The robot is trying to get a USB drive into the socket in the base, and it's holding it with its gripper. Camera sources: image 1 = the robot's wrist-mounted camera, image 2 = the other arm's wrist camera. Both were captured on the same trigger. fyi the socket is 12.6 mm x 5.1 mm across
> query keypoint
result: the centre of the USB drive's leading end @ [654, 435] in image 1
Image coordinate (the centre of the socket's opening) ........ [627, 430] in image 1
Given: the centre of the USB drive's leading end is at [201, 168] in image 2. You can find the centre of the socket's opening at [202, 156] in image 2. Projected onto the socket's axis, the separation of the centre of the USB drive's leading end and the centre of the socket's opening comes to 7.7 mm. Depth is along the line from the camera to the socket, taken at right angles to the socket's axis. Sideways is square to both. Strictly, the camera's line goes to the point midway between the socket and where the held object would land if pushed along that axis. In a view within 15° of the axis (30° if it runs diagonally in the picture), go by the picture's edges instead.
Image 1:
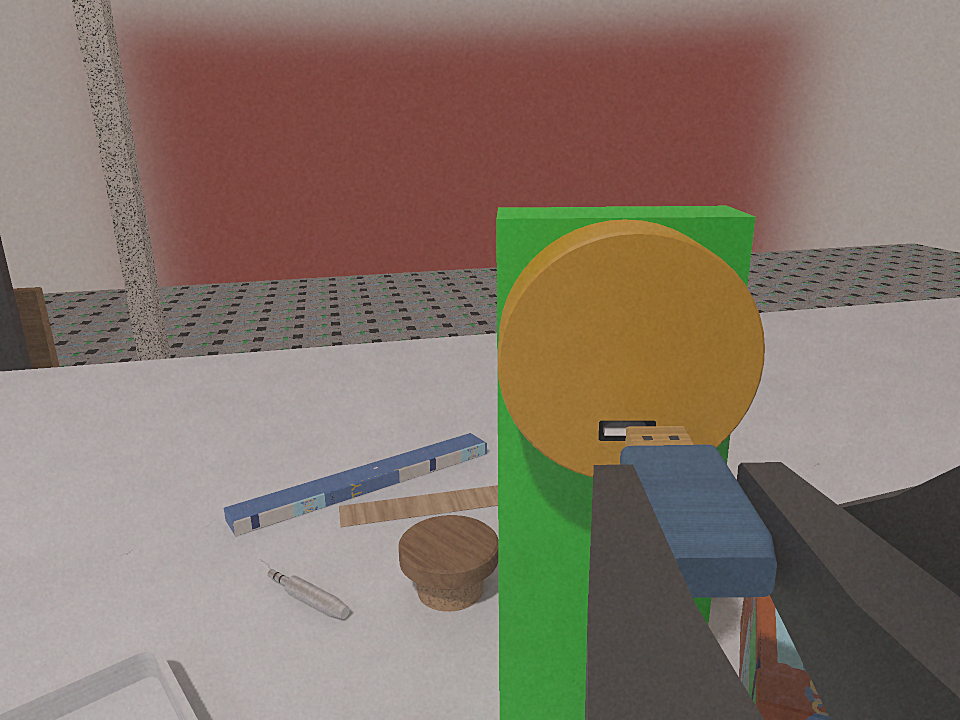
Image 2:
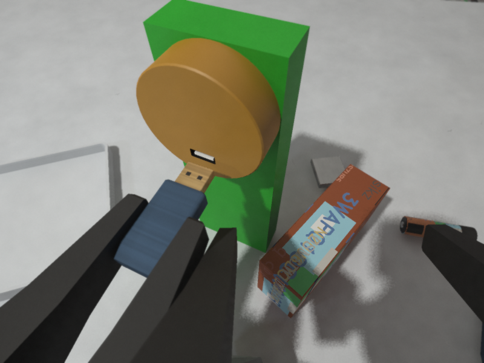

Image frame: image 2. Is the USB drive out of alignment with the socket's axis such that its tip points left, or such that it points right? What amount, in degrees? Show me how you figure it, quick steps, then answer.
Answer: Tip at [201, 168]
30 mm back along its center line: [162, 229]
If it were straight, that would be at [160, 227]
The difference has a component of 2.0 px right
At about 2.76 px/mm, that's 2.0 / 2.76 = 0.7 mm
Its rear end leans asin(0.7 / 30) = 1° that way, so its tip points left
Answer: 1° left
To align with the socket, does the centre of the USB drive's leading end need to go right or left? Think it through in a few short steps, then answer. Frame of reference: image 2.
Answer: Tip at [201, 168], socket at [202, 156]
Gap along the axis ≈ 7.7 mm
Pushed straight in, it lands at [210, 155]
Its miss has a component of 6.2 px right
Scale that way ≈ 2.32 px/mm
Offset = 6.2 / 2.32 = 2.7 mm
Answer: Left
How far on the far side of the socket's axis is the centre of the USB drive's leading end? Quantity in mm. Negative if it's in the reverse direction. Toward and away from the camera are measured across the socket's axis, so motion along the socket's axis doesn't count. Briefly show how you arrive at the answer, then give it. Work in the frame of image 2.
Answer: Image 2: tip at [201, 168], socket at [202, 156]
Image 1: tip at [654, 435], socket at [627, 430]
Let g be the gap along the axis, d the offset away from image 2's camera, and s the offset to the right in image 2
s ≈ 2.7 mm
In image 2 it looks 4.4 mm out along the axis: 0.86 g + 0.51 d - 0.01 s = 4.4
In image 1 it looks 5.0 mm across the axis (right is positive): -0.76 d + 0.65 s = 5.0
Solving: g = 7.7 mm, d = -4.3 mm
Answer: -4.3
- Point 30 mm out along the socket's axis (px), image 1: [653, 500]
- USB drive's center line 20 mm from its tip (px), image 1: [677, 484]
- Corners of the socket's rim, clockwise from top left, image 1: [599, 420], [656, 420], [654, 441], [598, 440]
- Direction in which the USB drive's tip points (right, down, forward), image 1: [0.03, -0.35, 0.94]
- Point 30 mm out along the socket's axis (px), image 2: [164, 210]
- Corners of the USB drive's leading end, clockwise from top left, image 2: [188, 161], [213, 169], [215, 176], [190, 167]
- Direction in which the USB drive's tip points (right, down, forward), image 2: [0.41, -0.76, 0.50]
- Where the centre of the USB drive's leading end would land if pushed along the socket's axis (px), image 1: [647, 420]
